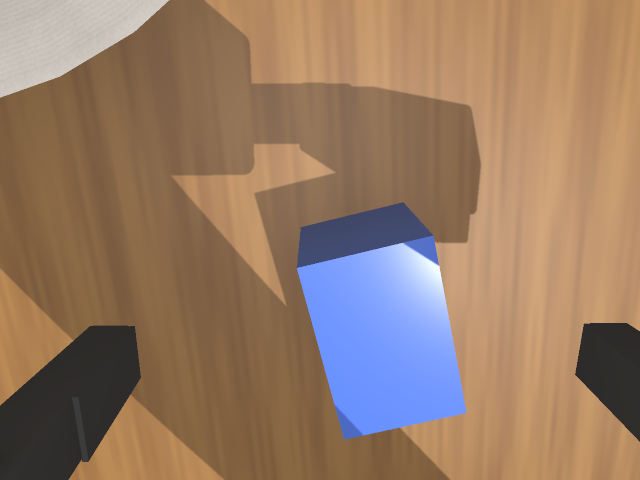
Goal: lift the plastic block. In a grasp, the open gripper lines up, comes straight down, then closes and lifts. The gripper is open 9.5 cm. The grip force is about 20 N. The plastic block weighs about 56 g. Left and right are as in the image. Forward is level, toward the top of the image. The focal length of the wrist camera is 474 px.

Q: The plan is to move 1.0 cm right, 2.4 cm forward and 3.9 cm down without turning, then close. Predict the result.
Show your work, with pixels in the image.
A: Open fingertips: (213, 203) and (552, 203)
Their height above the table: 1.4 cm
Way in: clear.
The fingers overlap it by 2.4 cm from their tips.
They only catch its edge, so the first finger pushes it aside.
Answer: A finger catches its edge, and pushes it aside.

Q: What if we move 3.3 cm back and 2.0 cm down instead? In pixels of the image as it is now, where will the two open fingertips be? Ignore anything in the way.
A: (177, 422) and (520, 419)

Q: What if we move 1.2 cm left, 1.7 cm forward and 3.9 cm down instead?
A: (136, 229) and (471, 228)

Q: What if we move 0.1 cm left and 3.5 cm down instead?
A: (177, 289) and (509, 288)
